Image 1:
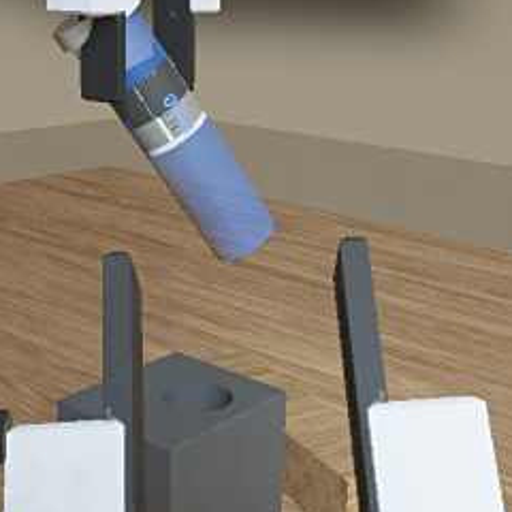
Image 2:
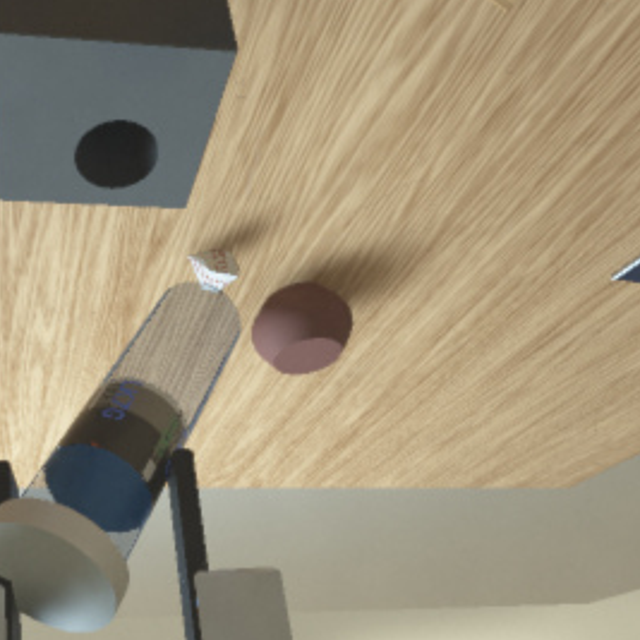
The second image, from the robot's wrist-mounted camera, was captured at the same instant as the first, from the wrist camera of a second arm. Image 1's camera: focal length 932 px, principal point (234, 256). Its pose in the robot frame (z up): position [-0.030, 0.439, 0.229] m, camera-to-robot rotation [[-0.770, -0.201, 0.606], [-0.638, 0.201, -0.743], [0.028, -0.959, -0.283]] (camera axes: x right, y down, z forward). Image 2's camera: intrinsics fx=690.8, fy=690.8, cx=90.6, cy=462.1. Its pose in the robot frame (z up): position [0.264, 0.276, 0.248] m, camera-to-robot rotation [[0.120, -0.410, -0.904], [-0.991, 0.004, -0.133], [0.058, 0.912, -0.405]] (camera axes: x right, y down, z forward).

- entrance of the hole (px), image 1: (198, 396)
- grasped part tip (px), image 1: (247, 241)
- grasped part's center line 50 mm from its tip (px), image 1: (154, 103)
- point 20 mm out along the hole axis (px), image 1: (199, 334)
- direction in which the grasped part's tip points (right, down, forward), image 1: [0.52, 0.75, 0.42]
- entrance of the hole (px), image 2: (116, 156)
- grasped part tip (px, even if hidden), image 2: (198, 320)
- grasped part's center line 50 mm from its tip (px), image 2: (117, 455)
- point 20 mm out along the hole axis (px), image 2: (122, 218)
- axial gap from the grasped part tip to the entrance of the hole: 46.0 mm
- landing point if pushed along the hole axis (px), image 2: (176, 171)
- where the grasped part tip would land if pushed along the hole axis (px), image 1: (242, 383)
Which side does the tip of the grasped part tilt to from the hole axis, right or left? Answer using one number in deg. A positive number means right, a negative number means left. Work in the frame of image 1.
33
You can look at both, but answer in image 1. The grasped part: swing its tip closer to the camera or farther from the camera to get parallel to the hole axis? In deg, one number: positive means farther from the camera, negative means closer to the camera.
-13
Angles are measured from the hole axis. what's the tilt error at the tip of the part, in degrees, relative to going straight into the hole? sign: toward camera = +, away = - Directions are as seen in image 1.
-13°
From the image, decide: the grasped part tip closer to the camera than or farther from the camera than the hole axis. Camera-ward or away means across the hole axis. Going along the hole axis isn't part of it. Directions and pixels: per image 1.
farther
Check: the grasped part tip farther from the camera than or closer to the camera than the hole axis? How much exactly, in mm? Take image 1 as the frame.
farther, 10.1 mm
